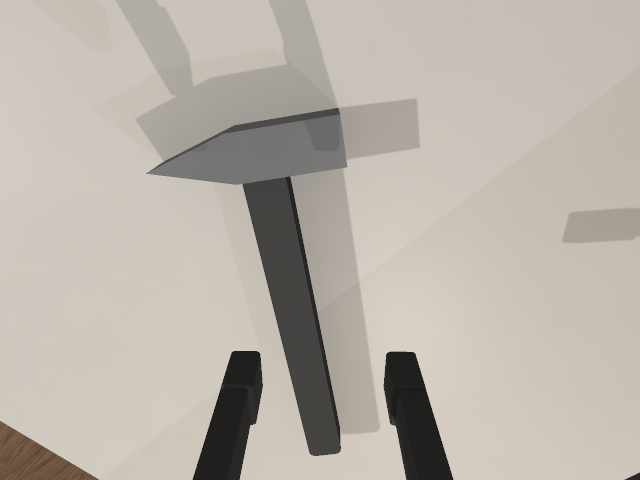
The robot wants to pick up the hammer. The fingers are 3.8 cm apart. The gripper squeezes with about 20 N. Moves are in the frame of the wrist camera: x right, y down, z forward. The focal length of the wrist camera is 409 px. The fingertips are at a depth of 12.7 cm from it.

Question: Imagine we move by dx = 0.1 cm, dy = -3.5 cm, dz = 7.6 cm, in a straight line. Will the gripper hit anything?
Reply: Yes.

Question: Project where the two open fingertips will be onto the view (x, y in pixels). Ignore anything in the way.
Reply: [285, 251] and [361, 251]

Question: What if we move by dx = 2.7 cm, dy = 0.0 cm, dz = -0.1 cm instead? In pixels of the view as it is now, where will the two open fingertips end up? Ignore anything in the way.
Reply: [350, 370] and [474, 371]

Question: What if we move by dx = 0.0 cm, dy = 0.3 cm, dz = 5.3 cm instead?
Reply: [279, 337] and [365, 338]

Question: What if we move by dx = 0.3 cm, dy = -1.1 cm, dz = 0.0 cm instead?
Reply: [270, 334] and [393, 334]

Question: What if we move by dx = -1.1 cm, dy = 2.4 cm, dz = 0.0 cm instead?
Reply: [225, 445] and [348, 446]

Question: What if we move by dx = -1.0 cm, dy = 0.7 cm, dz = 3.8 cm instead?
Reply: [251, 357] and [345, 358]

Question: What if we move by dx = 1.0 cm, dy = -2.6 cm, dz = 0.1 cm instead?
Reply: [294, 285] and [415, 285]

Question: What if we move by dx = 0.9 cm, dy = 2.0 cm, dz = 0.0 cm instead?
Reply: [291, 432] and [414, 433]
